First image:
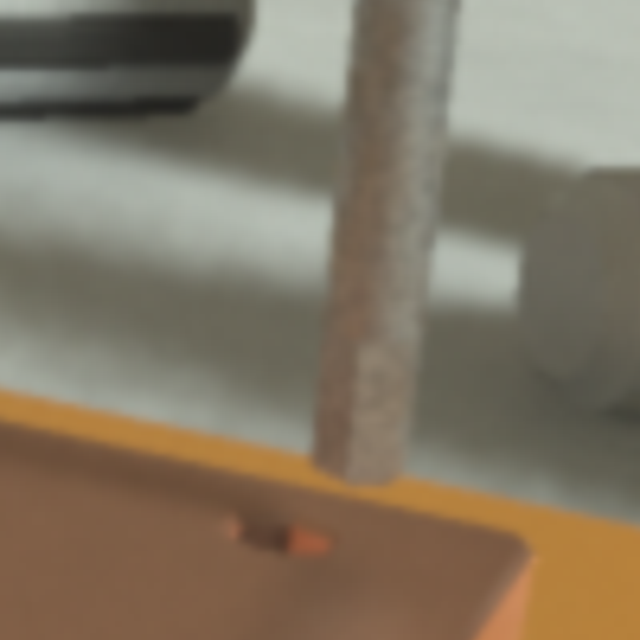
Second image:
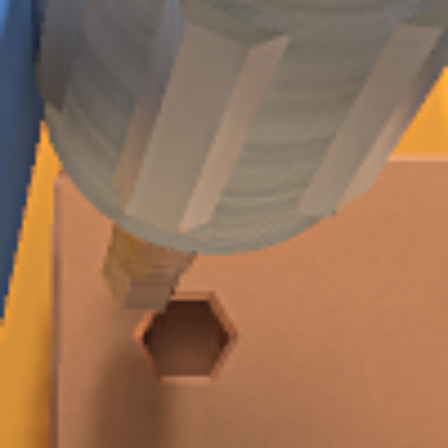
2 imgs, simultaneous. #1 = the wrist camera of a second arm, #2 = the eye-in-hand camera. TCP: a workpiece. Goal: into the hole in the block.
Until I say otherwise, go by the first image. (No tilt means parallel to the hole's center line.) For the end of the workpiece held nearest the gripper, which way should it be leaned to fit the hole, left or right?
right
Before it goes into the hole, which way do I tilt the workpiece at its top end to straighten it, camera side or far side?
Far side
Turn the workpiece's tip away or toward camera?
toward
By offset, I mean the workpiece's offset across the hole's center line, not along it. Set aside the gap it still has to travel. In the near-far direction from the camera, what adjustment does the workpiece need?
Move it nearer the camera.
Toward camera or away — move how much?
2.6 mm toward the camera.
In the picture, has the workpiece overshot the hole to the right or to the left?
It has overshot to the right.
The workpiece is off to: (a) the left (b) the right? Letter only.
b
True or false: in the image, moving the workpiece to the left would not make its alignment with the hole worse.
True
